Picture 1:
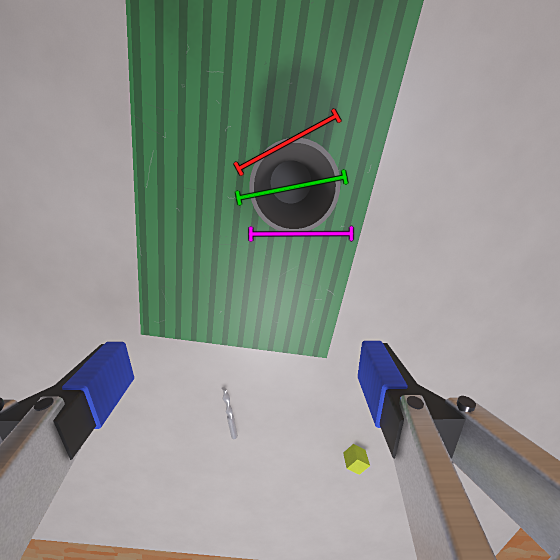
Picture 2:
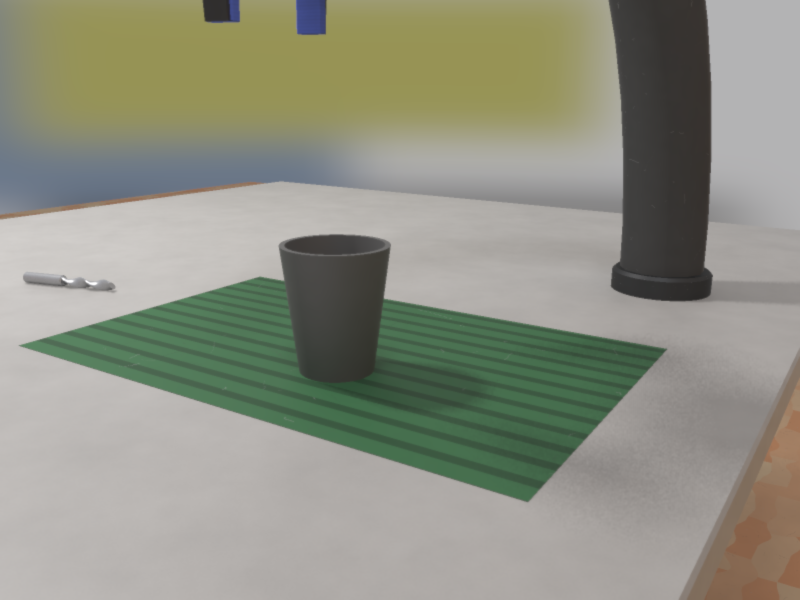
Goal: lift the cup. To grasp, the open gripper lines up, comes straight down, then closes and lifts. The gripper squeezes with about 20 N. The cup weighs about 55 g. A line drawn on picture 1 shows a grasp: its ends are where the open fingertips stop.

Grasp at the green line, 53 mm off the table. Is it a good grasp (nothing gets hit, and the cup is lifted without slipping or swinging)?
Yes
